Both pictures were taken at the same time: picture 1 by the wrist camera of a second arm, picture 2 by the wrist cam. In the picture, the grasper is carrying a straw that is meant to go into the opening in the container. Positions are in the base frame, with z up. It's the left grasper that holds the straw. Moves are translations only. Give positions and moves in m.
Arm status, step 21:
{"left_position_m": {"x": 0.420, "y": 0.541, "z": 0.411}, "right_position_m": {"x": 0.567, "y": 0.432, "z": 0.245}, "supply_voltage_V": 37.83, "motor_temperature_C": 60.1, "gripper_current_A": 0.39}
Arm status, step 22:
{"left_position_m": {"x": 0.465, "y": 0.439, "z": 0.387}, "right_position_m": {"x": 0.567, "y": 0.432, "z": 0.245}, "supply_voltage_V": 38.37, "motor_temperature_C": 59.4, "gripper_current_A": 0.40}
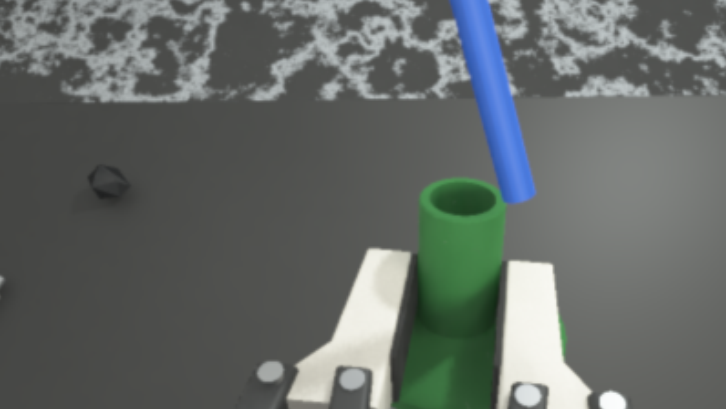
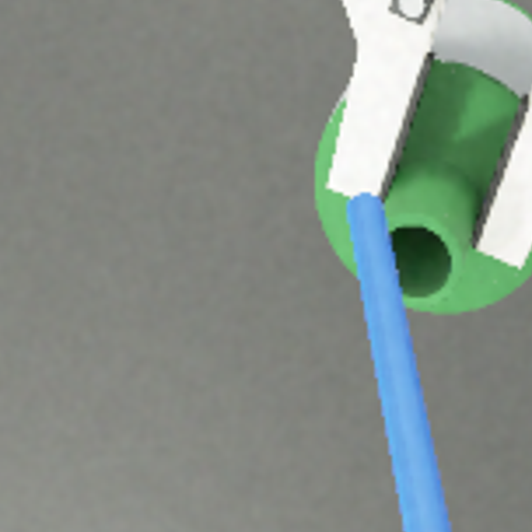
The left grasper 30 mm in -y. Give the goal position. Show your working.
Now at {"x": 0.465, "y": 0.439, "z": 0.387}
Move by {"x": 0.000, "y": -0.030, "z": 0.000}
x: 0.465 + 0.000 = 0.465
y: 0.439 - 0.030 = 0.409
z: 0.387 + 0.000 = 0.387
Answer: {"x": 0.465, "y": 0.409, "z": 0.387}
